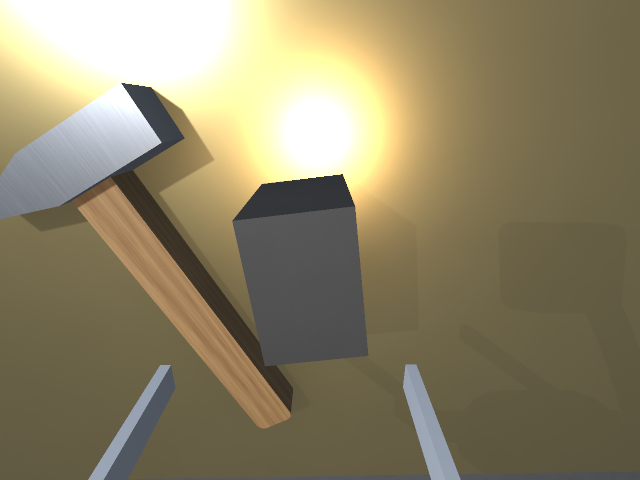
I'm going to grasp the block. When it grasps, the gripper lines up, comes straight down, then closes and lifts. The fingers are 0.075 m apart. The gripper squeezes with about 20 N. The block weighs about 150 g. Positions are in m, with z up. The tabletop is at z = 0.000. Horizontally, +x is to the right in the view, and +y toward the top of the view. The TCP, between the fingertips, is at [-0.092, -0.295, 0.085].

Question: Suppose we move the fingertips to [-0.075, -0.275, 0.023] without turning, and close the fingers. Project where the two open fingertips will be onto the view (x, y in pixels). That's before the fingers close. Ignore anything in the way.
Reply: [256, 247] and [413, 246]

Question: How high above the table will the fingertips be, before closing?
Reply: 0.023 m

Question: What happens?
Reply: It's held firmly, and lifts cleanly.

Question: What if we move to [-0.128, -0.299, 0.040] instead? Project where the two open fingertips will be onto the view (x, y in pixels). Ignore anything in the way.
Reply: [137, 309] and [302, 309]

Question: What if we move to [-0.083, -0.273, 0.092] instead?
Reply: [186, 328] and [450, 328]

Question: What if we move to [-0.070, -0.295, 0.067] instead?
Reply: [253, 339] and [452, 338]

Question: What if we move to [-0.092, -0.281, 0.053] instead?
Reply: [201, 288] and [388, 288]

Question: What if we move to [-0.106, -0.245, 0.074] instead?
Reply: [118, 217] and [363, 217]

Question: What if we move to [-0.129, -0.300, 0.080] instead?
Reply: [75, 376] and [292, 376]

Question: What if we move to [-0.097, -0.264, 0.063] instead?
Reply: [173, 258] and [384, 258]
